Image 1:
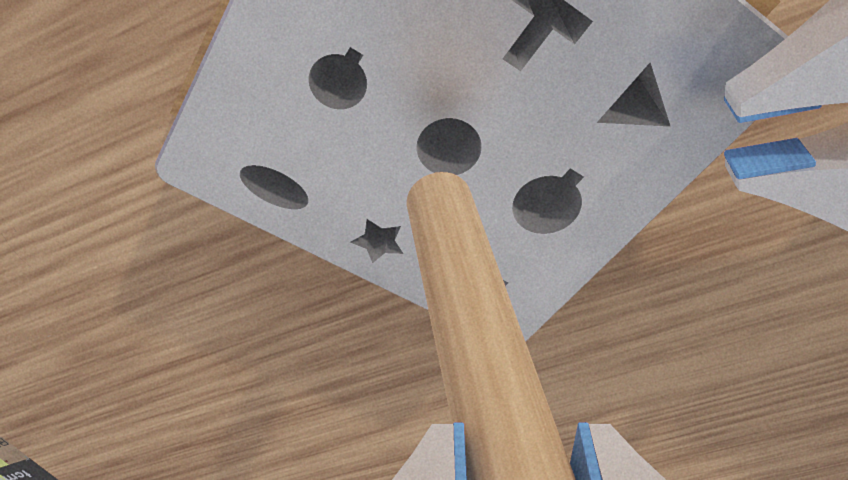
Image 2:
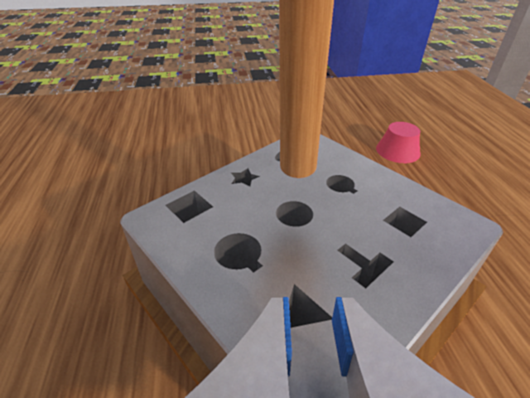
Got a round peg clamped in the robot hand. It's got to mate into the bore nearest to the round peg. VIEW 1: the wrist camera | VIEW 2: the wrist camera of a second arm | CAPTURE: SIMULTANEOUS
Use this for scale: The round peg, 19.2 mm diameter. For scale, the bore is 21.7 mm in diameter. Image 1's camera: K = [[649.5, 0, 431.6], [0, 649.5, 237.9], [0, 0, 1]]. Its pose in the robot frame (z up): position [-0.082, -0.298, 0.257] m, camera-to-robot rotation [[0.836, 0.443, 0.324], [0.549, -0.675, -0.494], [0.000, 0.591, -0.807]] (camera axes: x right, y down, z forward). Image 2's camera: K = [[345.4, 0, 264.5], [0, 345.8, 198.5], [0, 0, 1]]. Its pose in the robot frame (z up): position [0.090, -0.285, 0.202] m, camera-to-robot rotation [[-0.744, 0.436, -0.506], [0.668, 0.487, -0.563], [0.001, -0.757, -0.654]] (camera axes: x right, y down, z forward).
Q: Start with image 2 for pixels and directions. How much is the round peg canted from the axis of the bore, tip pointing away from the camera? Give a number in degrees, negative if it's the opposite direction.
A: 8.3
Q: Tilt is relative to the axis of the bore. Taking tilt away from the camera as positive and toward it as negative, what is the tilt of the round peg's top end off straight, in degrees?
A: -8.3°
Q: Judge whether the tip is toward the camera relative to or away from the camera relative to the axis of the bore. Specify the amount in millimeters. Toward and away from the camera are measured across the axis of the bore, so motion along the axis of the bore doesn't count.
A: Away, 4 mm
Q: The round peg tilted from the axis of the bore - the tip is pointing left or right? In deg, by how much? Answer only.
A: Right, 1.3°
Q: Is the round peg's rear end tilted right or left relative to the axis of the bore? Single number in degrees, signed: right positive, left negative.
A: -1.3
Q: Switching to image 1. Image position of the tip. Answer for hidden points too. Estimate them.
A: [437, 196]
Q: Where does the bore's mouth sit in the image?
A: [449, 147]
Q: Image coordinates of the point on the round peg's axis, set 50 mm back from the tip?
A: [470, 311]
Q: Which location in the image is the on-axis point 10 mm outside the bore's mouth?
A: [449, 162]
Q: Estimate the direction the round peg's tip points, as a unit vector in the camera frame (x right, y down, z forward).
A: [-0.15, -0.59, 0.80]
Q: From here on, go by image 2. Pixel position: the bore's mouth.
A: [294, 213]
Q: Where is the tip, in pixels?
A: [298, 167]
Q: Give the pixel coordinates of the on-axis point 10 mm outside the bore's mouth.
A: [295, 200]
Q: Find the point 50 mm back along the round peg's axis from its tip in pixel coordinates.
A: [302, 81]
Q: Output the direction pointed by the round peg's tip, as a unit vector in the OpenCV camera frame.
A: [0.04, 0.66, 0.75]
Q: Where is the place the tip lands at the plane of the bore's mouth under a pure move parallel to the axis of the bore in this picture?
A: [295, 208]
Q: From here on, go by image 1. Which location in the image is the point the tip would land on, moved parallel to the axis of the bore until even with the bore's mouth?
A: [437, 149]
